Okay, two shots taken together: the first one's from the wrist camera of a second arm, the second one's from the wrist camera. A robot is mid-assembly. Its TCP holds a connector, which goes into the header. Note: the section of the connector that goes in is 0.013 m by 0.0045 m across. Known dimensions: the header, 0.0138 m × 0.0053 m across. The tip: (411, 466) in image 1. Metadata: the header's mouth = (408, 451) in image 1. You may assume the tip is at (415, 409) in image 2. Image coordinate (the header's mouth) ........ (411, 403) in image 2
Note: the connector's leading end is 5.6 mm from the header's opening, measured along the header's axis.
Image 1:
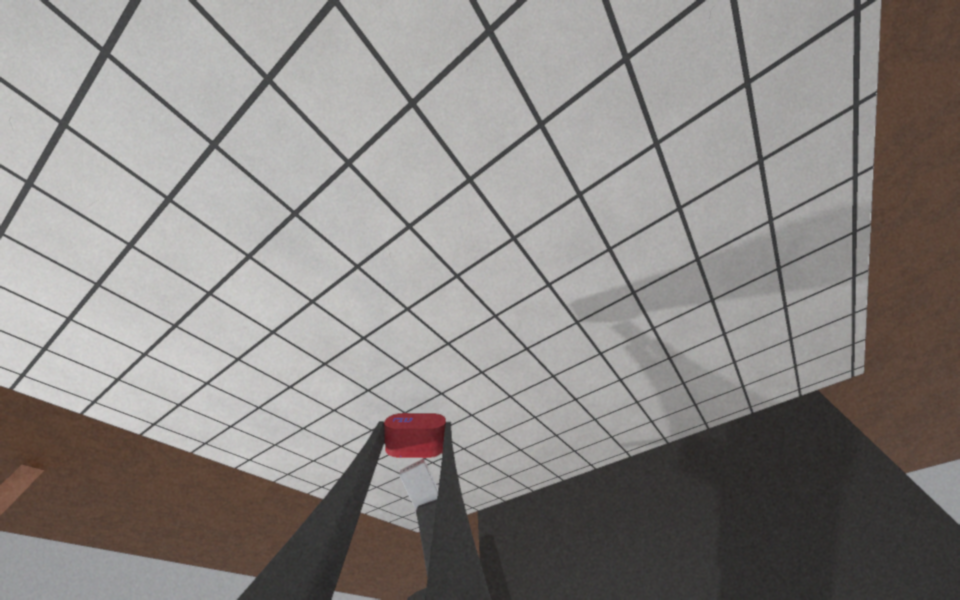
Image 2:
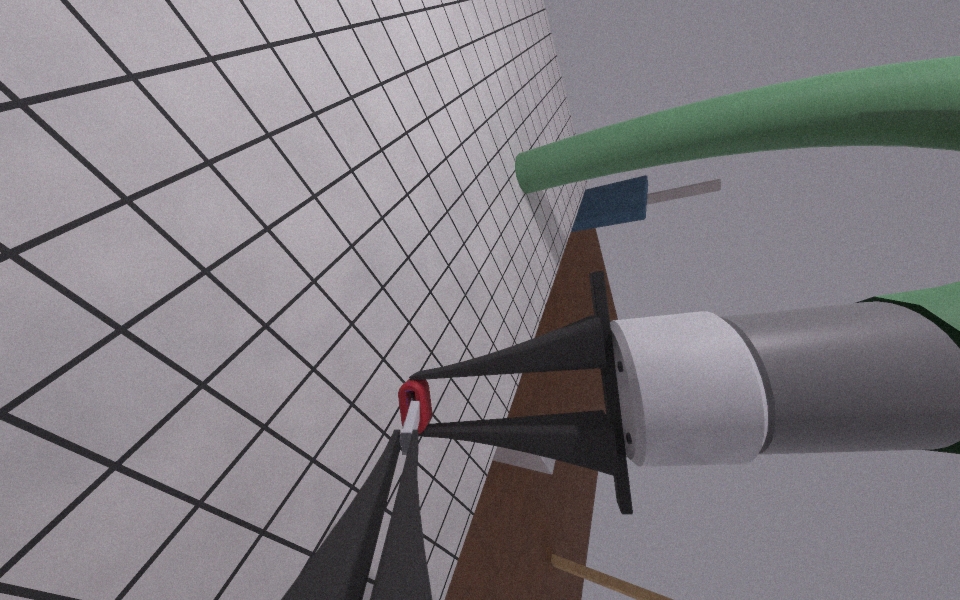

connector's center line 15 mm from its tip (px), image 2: (410, 431)
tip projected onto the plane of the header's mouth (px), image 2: (418, 406)
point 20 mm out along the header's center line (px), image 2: (400, 416)

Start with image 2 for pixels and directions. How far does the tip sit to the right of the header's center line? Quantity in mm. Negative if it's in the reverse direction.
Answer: 3.8

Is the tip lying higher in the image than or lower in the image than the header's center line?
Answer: lower

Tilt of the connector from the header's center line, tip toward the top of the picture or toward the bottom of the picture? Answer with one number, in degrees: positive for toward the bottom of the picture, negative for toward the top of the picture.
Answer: -22

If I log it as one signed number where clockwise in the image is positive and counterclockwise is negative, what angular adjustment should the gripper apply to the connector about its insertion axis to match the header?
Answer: -11°

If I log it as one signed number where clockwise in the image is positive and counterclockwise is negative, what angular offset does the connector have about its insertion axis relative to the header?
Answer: 11°
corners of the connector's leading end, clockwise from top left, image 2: (410, 400), (419, 400), (419, 419), (411, 419)

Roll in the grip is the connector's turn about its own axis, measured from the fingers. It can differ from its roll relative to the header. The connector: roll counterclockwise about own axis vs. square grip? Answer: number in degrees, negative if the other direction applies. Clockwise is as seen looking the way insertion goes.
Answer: -1

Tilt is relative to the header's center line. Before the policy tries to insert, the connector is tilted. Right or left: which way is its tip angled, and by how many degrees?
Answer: Left, 4 degrees
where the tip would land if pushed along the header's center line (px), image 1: (411, 455)
